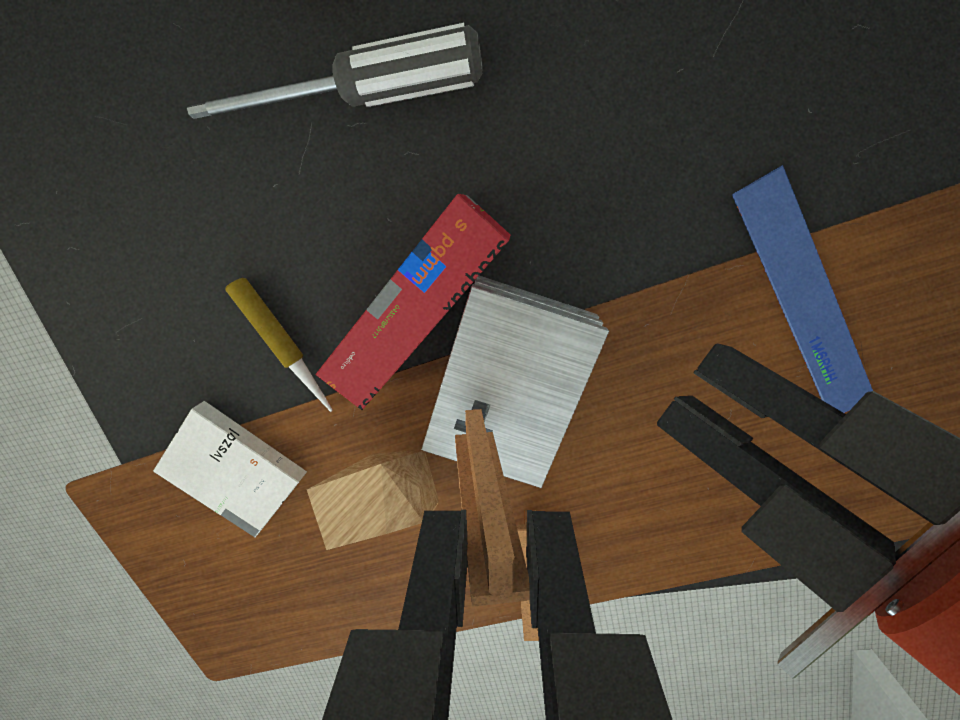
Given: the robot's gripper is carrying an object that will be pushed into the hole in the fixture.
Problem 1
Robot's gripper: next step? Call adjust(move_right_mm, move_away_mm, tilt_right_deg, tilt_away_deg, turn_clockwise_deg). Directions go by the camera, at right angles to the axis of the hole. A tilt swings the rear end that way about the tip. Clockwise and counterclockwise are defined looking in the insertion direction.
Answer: adjust(1.0, 0.8, -11, -2, 19)
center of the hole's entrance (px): [477, 418]
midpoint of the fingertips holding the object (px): [496, 532]
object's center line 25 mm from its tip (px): [478, 455]
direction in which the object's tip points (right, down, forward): [-0.11, -0.39, 0.91]
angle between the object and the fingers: 8 degrees
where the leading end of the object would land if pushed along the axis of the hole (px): [475, 416]
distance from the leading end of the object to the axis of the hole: 0.13 cm
